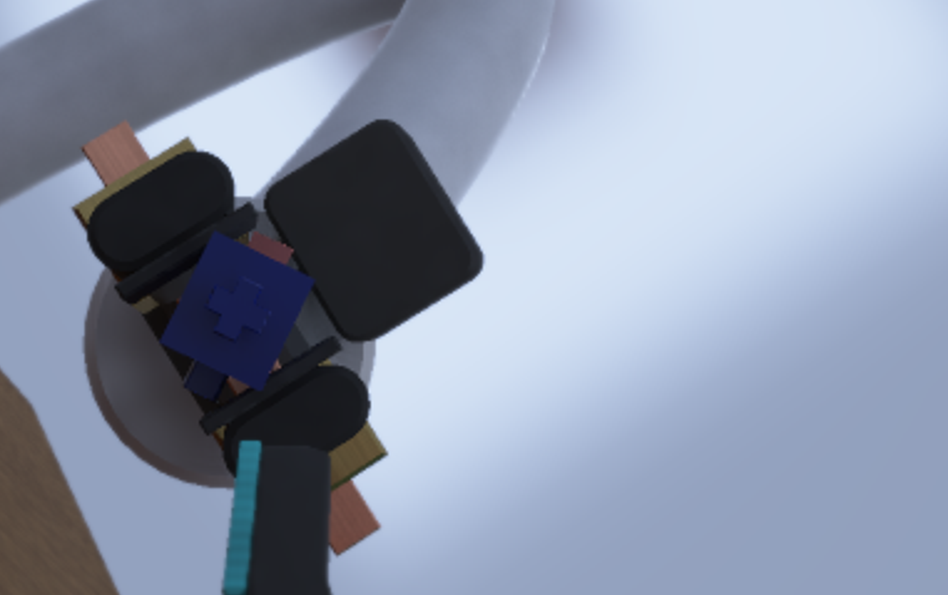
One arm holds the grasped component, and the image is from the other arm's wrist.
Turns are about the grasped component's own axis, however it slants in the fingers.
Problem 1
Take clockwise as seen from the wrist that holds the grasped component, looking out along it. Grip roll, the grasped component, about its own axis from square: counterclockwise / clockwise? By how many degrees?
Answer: 32 deg clockwise

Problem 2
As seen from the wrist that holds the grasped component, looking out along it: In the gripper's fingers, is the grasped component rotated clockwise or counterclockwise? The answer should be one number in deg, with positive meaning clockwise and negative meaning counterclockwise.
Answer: 32
